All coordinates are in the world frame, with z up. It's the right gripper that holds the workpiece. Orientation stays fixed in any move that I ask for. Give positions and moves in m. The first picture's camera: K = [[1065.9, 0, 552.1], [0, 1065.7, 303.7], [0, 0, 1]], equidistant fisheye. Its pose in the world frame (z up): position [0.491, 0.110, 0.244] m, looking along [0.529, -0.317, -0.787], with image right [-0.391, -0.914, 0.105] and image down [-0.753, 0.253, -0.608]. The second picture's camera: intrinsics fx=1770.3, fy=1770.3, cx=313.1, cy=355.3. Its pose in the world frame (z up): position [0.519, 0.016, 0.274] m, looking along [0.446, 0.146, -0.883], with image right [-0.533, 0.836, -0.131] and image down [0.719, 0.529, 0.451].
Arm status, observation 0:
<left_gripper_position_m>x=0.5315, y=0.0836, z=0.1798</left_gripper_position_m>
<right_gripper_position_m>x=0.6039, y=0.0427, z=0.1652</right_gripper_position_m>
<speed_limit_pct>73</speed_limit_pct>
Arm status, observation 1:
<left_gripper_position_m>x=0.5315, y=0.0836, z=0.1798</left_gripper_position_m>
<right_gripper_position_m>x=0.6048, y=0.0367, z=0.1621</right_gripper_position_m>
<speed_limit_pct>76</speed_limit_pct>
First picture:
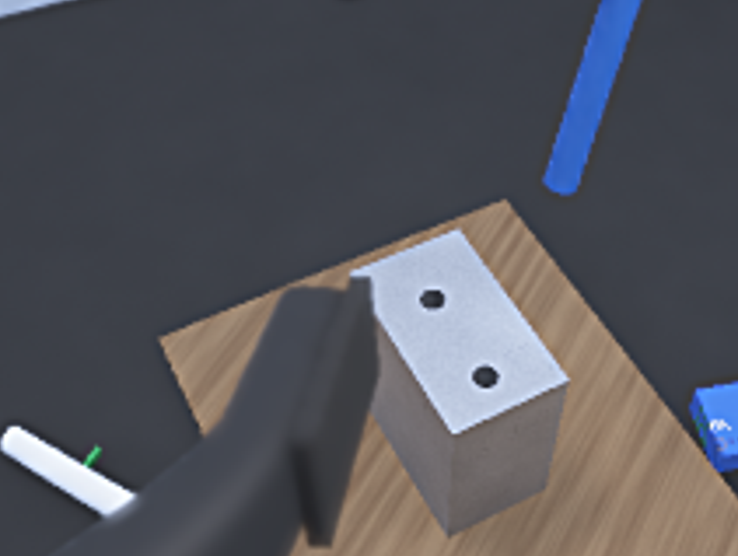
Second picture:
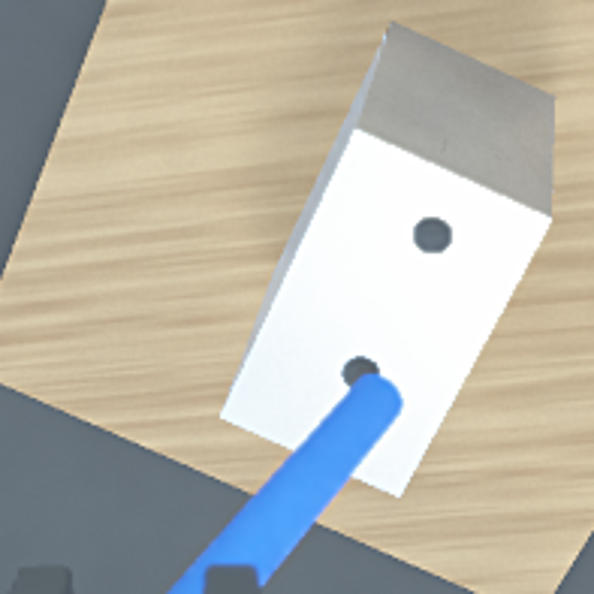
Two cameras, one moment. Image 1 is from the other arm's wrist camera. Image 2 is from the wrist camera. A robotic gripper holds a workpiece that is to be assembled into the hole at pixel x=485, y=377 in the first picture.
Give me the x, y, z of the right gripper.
x=0.6048, y=0.0367, z=0.1621
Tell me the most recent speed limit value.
76%
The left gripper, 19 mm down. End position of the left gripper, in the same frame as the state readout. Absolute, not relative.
x=0.5315, y=0.0836, z=0.1608
